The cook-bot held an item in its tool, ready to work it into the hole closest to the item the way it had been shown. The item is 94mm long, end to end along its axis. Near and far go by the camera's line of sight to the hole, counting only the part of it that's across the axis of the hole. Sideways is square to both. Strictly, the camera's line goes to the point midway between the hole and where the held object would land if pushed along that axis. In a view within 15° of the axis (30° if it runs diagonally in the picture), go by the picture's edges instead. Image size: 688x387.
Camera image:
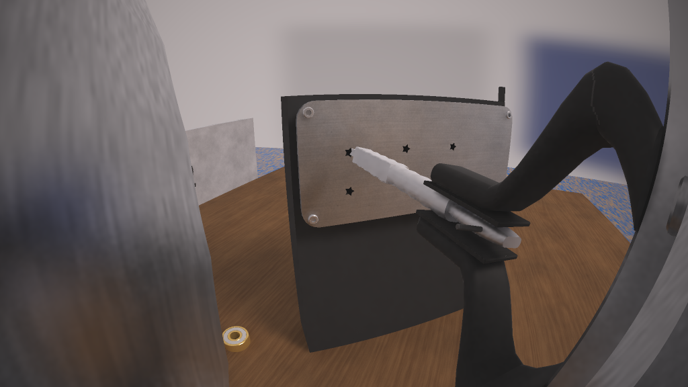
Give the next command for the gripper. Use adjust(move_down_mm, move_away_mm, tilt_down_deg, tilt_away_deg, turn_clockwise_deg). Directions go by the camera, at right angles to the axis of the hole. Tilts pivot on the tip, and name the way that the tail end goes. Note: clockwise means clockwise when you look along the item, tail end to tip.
adjust(1.4, 4.1, 0, 3, -15)
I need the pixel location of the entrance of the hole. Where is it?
(349, 152)
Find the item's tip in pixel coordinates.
(354, 152)
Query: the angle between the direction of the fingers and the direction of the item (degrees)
5.2°
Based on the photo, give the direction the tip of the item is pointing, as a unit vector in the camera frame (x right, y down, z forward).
[-0.26, -0.29, 0.92]
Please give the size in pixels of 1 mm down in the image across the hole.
2.0
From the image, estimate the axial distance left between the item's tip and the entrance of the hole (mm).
15.6 mm
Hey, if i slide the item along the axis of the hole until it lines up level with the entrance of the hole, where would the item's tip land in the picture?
(344, 146)
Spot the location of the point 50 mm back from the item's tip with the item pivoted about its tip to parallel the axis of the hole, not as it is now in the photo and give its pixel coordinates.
(409, 183)
